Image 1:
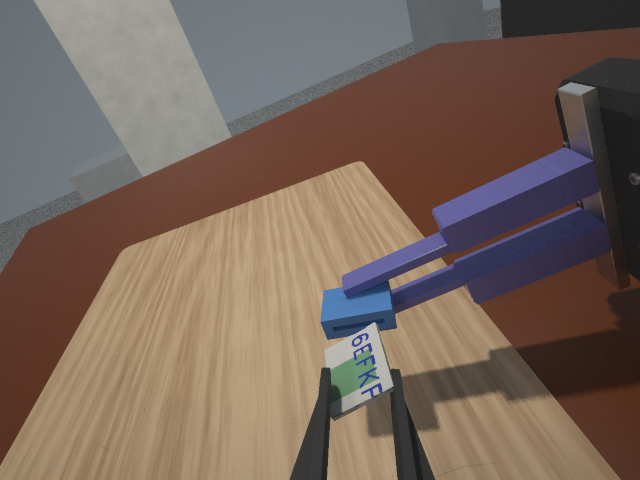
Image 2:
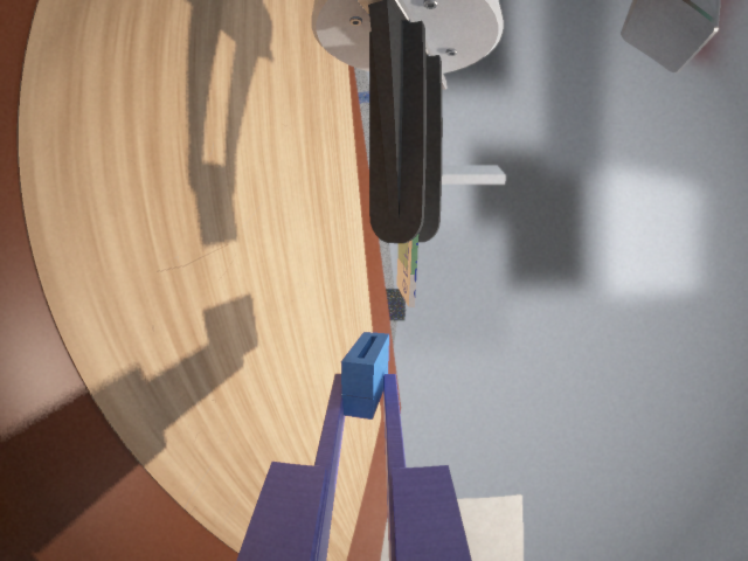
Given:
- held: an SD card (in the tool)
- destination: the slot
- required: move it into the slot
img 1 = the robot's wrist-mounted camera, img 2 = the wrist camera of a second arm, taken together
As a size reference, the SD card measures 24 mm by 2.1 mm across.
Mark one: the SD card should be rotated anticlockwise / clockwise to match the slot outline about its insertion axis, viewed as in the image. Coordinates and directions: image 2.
clockwise
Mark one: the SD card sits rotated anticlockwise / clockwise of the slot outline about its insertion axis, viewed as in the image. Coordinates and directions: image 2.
anticlockwise
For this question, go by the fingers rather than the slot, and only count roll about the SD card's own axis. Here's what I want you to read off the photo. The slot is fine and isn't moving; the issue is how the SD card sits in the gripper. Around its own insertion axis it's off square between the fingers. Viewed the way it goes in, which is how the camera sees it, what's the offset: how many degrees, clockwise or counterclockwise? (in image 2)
31 degrees counterclockwise
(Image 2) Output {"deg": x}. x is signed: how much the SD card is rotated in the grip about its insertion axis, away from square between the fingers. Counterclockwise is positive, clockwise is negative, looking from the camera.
{"deg": 31}
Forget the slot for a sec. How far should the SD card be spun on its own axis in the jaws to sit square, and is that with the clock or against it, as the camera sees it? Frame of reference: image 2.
31 degrees with the clock
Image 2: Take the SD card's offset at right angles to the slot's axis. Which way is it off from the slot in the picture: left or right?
Right
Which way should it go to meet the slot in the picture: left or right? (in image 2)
Left
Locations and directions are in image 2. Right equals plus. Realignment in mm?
-13.7 mm
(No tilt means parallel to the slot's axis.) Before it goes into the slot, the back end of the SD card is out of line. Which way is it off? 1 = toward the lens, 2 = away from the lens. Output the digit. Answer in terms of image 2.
1
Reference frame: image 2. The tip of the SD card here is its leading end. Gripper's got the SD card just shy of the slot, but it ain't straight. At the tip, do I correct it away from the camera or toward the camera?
Toward
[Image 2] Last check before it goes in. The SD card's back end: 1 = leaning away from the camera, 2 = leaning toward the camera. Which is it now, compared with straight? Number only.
2
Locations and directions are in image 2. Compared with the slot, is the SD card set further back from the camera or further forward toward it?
Further forward
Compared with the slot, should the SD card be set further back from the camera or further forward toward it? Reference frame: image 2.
Further back
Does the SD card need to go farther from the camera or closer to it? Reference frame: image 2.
Farther from the camera, by 2.2 mm.
